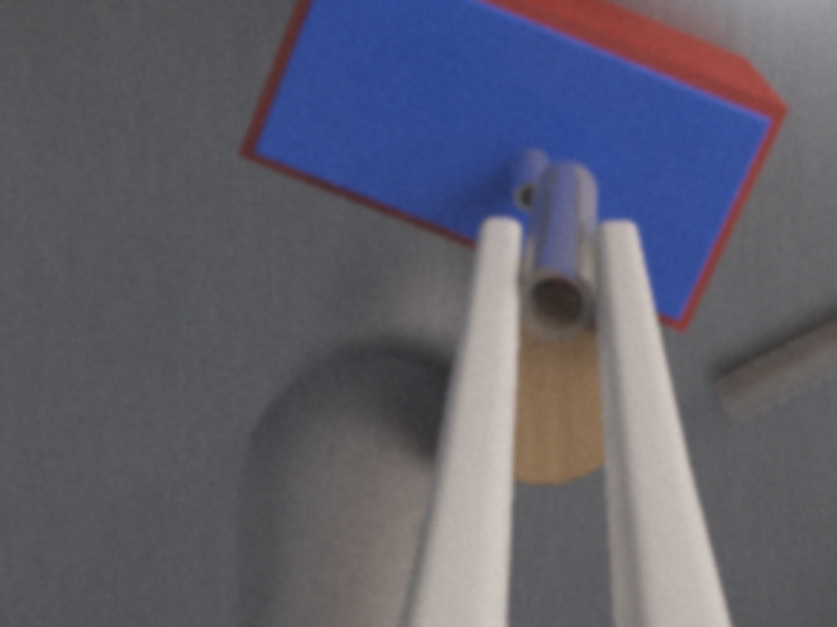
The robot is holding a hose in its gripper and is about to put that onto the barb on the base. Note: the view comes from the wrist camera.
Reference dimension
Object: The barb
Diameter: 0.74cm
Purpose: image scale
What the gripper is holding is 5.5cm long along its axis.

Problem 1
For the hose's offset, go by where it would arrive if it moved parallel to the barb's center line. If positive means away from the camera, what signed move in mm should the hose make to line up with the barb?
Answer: +1 mm

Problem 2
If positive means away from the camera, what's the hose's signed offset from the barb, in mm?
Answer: -1 mm

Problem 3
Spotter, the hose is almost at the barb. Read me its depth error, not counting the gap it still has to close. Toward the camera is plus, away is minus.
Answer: +1 mm

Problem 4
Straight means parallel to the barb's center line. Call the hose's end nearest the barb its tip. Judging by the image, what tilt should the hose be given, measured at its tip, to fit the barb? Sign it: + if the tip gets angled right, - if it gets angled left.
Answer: -2°

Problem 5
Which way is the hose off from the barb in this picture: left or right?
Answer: right

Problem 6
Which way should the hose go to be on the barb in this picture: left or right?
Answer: left

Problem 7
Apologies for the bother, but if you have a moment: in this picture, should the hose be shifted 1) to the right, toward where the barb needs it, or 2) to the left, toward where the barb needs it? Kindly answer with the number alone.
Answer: 2
